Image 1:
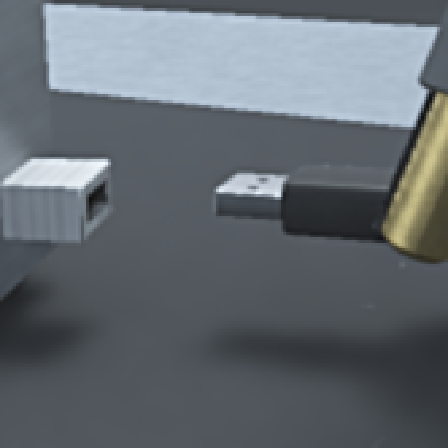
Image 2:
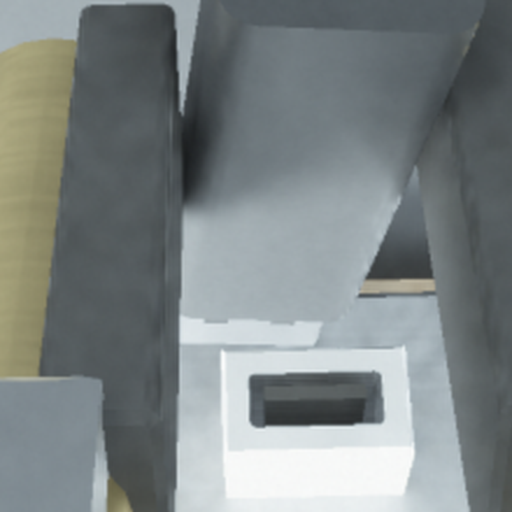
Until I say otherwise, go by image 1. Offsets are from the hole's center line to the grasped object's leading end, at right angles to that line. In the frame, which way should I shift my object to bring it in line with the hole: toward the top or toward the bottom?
bottom
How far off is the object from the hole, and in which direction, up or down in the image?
2.0 mm up
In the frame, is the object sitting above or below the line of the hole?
Above
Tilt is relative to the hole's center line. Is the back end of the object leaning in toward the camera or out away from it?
toward
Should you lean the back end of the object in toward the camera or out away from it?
away
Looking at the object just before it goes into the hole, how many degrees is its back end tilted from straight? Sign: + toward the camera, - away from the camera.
+7°
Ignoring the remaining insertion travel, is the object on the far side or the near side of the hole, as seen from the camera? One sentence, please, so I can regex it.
It is on the far side.
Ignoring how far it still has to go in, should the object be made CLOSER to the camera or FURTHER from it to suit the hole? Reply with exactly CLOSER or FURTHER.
CLOSER
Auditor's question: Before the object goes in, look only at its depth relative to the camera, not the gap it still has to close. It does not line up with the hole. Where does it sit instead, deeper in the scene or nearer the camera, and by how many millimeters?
Deeper in the scene, 6.4 mm
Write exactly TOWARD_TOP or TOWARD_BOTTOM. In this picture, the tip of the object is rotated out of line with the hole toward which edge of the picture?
TOWARD_TOP
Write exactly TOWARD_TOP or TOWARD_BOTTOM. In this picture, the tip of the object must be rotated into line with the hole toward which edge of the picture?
TOWARD_BOTTOM
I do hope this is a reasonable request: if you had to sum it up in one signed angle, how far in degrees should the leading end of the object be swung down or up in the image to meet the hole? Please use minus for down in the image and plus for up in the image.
-2°
